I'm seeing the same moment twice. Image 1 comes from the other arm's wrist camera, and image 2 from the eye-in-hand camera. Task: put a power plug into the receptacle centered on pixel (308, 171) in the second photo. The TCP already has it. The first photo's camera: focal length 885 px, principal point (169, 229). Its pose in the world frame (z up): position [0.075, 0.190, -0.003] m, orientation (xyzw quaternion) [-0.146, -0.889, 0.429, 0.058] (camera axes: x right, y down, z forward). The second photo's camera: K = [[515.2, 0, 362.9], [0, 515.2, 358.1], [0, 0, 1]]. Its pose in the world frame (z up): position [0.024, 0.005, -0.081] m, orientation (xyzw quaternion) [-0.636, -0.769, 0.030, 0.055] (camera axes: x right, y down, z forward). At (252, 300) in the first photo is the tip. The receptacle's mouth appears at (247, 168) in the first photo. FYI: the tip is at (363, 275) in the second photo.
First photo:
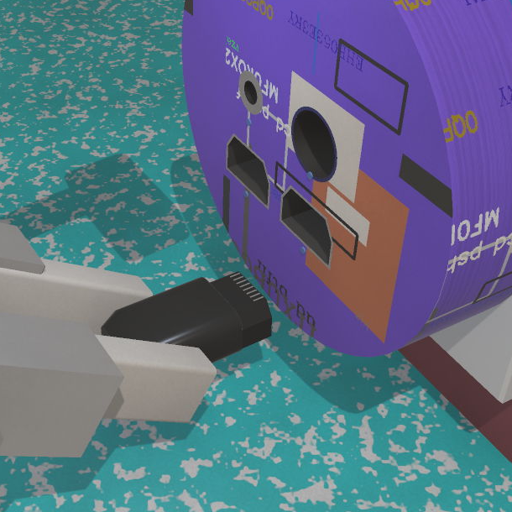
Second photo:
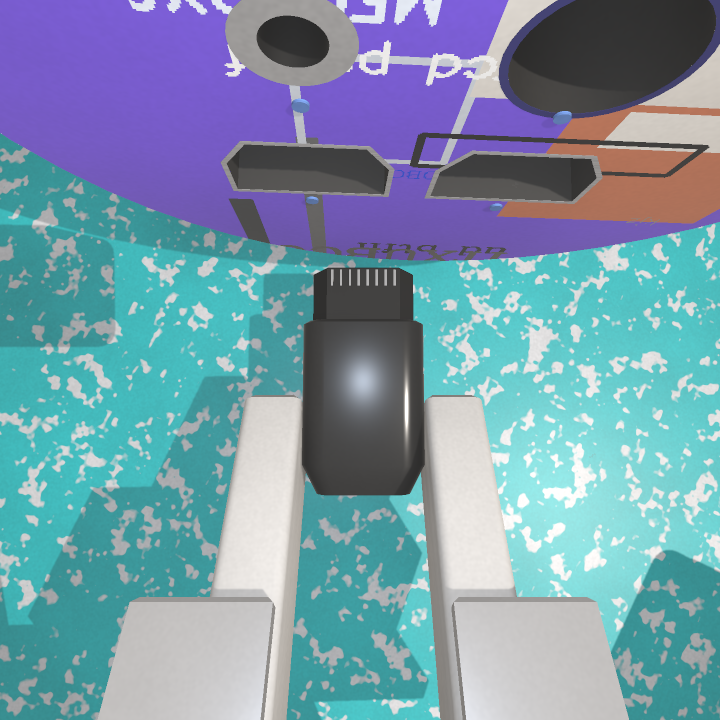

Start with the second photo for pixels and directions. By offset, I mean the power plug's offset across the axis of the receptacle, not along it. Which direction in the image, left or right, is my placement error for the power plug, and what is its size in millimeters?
Right, 9.9 mm
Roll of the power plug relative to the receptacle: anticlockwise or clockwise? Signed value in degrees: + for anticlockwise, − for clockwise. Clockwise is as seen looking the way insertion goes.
3
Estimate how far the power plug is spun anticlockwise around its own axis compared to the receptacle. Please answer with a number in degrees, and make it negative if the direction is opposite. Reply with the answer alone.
3
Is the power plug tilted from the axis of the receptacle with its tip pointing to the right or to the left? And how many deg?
Left, 1 degree
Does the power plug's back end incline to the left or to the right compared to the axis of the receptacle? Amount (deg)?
Right, 1 degree
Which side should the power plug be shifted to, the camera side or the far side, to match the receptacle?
The camera side, 43.3 mm.
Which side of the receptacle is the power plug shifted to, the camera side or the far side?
The far side, 43.3 mm.
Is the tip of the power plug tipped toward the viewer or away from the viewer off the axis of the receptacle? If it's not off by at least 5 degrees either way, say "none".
none
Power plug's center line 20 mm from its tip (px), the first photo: (197, 322)
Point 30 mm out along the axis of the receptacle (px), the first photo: (156, 198)
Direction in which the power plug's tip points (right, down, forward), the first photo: [0.88, -0.32, 0.36]
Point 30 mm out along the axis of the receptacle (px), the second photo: (301, 382)
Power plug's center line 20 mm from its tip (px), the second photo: (363, 363)
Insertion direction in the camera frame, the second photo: [0.02, -0.99, 0.12]
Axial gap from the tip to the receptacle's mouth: 2.6 mm
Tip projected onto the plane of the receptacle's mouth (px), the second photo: (363, 264)
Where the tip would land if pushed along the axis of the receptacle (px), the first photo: (259, 297)
